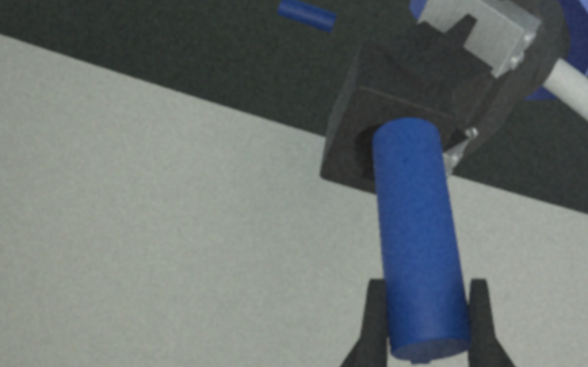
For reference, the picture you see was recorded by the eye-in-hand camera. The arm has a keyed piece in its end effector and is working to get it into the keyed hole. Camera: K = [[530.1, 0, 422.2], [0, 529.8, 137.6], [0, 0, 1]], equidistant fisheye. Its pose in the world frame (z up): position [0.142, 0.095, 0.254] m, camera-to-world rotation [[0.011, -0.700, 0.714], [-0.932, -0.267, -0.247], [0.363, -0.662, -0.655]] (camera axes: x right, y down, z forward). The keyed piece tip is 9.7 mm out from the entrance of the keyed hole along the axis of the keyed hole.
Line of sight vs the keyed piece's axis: 52°

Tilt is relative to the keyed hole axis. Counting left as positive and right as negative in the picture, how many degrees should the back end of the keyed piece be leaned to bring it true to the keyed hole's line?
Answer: 5°

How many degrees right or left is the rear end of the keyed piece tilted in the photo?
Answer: 5° right.

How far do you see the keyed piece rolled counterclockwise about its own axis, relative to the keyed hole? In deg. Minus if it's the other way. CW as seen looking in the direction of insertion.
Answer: 12
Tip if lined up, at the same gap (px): [384, 177]

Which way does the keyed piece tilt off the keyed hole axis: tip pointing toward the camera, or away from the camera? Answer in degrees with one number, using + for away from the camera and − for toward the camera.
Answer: -14

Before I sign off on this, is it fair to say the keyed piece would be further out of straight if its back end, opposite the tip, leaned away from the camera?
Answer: Yes

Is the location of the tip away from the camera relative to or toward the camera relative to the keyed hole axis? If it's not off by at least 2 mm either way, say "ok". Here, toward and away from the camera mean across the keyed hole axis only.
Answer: Toward

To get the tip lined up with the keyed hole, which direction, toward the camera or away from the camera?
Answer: Away

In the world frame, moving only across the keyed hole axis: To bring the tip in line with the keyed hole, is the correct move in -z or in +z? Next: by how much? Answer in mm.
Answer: -z, 12.3 mm

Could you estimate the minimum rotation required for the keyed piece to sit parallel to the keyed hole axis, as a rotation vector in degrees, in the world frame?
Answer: [-1, 11, -9]

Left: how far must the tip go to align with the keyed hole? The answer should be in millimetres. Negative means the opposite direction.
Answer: 4.7

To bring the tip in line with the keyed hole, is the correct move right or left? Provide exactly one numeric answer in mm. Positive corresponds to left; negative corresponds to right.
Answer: 4.7
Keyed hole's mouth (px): [385, 151]
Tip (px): [405, 138]
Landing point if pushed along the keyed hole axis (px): [405, 113]

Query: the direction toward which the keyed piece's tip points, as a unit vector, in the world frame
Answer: [0.98, 0.16, 0.08]
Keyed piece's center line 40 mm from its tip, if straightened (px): [408, 288]
